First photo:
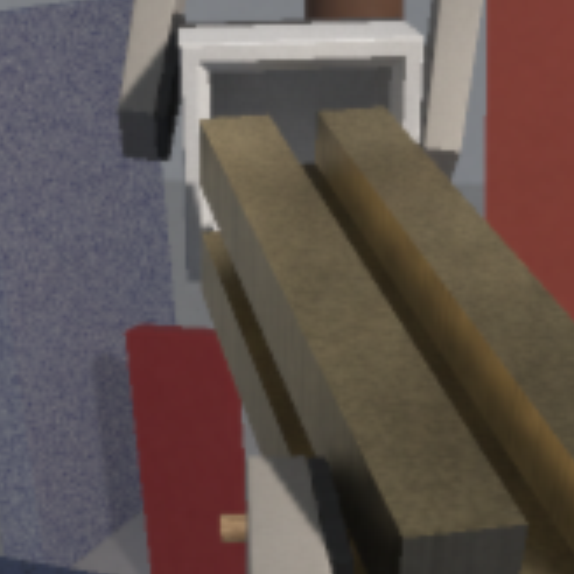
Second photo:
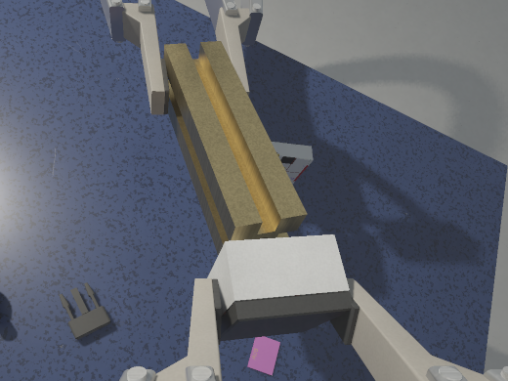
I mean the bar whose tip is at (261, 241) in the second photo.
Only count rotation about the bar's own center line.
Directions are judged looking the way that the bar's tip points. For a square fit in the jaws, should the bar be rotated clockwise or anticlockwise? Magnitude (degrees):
anticlockwise, 1°
